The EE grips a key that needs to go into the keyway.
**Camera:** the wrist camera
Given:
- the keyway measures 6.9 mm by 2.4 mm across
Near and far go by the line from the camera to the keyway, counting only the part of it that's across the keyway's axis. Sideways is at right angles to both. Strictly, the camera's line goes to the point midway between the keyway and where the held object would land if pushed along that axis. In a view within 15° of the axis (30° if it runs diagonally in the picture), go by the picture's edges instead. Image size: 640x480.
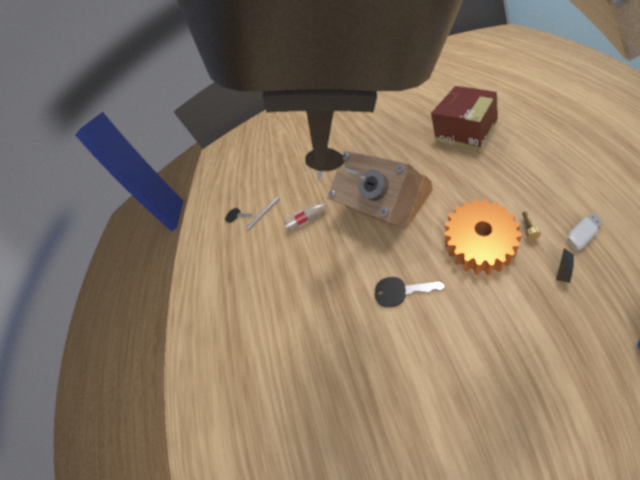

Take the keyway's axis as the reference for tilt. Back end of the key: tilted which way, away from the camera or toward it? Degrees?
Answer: Away from the camera, 10°
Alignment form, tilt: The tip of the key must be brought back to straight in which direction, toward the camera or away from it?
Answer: The tip must be brought back 10° away from the camera.
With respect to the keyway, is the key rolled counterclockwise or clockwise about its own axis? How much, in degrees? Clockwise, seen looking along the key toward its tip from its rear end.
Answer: Hard to tell from this view: somewhere between 11 degrees counterclockwise and 44 degrees counterclockwise. I'd look again from closer, or from another side.
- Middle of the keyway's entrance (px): (370, 183)
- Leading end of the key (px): (365, 180)
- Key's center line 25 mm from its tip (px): (340, 167)
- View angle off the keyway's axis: 35 degrees
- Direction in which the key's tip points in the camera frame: [0.76, 0.18, 0.62]
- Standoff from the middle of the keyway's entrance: 0.0091 m
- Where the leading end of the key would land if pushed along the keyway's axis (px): (371, 183)
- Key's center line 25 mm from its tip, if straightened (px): (344, 169)
